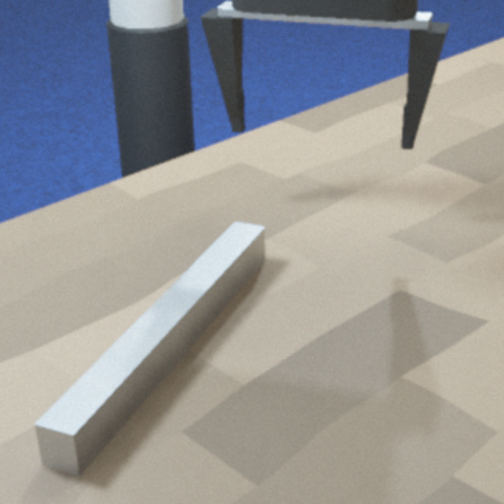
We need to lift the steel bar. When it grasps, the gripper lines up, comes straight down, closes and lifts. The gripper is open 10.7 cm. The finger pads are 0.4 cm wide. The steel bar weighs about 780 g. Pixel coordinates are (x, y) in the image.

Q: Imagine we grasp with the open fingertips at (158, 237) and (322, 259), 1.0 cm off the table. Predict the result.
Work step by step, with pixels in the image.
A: Way in: clear.
The fingers overlap it by 1.4 cm from their tips.
Width at the pads: 2.0 cm
Once gripped, the pads press on it about 5° from head-on.
Weight: about 780 g
Center of mass: (170, 327), 9.9 cm horizontally from the middle of where it's gripped
That's more twist than the pads can resist.
Answer: It swings in the fingers, since they grip too far from its center of mass.
